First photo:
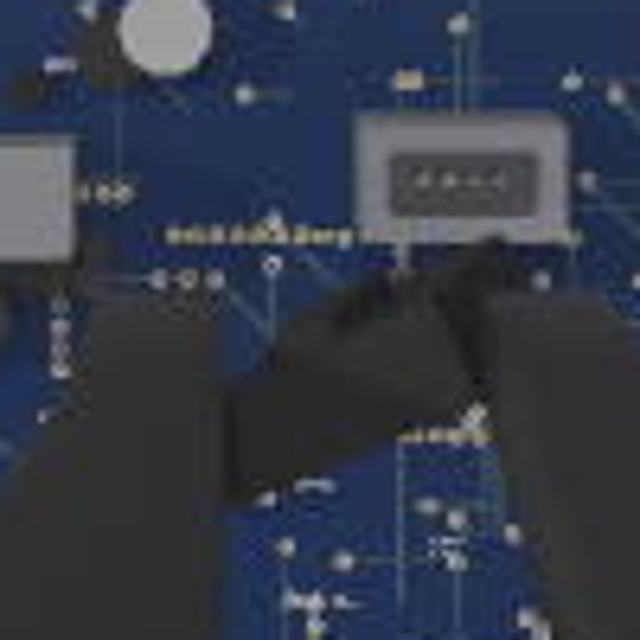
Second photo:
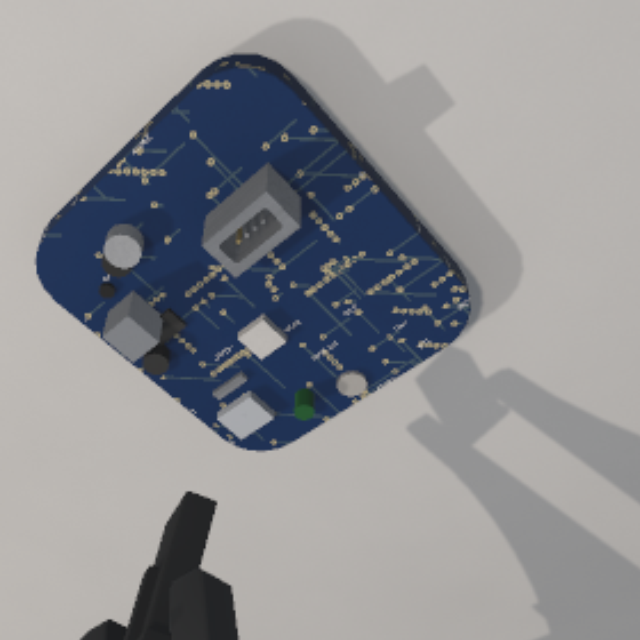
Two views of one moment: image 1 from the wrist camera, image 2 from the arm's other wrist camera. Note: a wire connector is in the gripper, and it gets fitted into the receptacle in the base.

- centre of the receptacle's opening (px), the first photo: (463, 184)
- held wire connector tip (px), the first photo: (426, 310)
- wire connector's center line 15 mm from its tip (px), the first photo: (368, 368)
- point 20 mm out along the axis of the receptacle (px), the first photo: (485, 217)
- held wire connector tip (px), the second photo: (191, 512)
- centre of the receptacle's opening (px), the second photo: (250, 236)
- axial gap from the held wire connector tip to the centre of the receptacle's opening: 64.9 mm
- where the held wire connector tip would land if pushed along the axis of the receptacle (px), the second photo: (219, 256)
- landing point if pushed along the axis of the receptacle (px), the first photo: (373, 173)

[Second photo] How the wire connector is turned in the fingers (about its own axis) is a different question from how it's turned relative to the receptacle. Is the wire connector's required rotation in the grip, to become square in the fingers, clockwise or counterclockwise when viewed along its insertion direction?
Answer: Clockwise

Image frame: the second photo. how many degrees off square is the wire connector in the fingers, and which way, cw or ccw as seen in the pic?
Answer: 26.1° ccw

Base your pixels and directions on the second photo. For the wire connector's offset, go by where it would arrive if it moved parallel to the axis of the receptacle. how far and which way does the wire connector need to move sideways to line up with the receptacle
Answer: 5.3 mm right

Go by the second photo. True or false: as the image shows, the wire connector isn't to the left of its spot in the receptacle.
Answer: False

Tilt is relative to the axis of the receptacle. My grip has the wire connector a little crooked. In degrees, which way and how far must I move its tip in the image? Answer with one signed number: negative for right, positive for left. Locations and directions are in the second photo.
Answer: 8.4°

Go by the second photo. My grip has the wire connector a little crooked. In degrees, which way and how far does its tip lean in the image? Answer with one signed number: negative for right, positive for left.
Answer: -8.4°

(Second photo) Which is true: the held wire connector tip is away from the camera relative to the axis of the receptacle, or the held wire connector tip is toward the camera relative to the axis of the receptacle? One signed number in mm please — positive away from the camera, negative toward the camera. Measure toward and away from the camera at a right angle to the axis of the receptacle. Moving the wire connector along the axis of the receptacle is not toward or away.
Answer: 4.5

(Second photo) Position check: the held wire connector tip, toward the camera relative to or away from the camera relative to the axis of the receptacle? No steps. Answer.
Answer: away

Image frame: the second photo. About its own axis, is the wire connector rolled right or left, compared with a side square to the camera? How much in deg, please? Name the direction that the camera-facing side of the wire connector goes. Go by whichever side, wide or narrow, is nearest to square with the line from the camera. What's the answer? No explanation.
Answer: 9.4° right

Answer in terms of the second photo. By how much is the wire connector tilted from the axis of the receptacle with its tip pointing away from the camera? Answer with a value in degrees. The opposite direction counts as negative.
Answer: -11.3

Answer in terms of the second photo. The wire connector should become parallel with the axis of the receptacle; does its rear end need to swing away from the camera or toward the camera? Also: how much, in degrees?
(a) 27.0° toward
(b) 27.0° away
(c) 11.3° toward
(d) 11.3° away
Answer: c

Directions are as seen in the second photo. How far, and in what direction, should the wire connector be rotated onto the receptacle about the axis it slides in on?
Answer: 25.9 degrees clockwise
